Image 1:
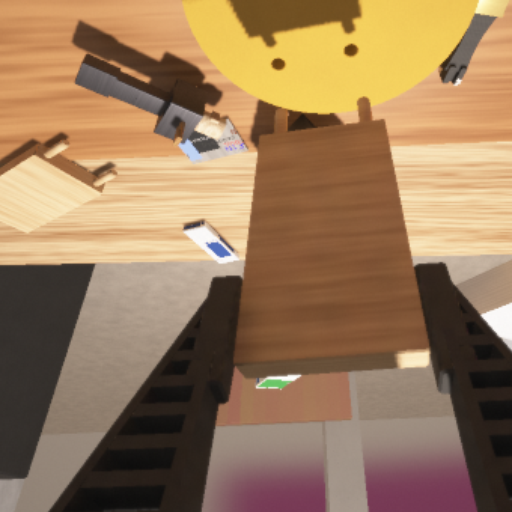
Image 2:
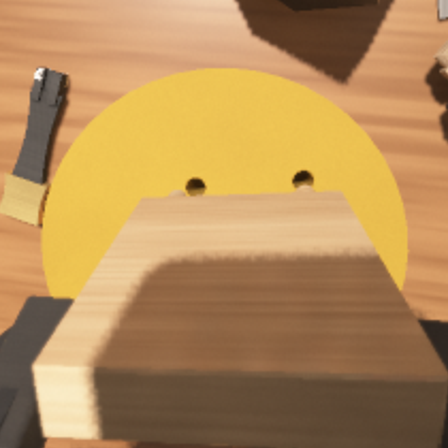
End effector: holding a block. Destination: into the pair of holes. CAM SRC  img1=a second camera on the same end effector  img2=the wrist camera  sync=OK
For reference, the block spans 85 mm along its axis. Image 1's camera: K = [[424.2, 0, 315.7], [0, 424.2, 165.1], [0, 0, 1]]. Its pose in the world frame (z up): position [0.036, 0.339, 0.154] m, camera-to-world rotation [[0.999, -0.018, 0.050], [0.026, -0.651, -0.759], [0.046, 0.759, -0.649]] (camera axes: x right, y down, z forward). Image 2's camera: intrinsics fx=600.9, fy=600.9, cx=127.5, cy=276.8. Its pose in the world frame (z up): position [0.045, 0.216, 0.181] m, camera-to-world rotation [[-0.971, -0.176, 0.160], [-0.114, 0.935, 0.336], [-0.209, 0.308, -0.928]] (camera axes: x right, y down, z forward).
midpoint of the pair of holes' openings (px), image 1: (314,57)
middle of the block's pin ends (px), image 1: (322,106)
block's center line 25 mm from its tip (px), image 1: (324,158)
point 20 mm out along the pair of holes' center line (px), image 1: (316,91)
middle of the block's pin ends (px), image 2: (239,196)
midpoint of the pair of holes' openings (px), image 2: (248,184)
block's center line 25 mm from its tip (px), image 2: (237,229)
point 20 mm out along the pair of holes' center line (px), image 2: (246,198)
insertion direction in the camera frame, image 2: [0.21, -0.31, 0.93]
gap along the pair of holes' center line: 26.0 mm
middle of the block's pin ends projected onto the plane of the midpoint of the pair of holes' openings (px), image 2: (243,178)
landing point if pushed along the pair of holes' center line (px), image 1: (318,60)
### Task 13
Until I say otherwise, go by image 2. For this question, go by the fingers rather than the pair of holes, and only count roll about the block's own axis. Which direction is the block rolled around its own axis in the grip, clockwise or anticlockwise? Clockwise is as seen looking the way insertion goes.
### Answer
anticlockwise
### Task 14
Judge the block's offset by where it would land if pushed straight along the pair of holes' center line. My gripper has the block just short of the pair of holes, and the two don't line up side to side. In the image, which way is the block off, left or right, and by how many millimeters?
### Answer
Left, 1.4 mm
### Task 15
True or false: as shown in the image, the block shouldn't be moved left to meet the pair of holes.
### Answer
True
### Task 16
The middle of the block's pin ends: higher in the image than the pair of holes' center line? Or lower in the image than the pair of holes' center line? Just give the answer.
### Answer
higher
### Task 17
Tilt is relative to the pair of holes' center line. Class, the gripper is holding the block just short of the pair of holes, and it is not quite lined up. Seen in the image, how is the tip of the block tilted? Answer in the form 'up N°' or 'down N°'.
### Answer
up 4°
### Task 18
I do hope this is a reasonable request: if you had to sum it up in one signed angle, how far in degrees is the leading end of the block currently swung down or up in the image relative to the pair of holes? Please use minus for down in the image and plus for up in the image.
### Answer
+4°
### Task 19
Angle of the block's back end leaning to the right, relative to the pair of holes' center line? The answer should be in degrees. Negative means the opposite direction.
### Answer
1
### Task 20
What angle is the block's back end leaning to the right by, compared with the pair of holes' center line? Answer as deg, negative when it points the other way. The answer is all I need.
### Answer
1
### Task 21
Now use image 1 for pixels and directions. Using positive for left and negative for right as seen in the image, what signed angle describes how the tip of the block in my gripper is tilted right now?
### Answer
-2°
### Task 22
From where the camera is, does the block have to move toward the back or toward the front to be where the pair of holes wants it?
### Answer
front
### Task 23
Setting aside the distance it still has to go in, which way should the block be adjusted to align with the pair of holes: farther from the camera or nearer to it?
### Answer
Nearer
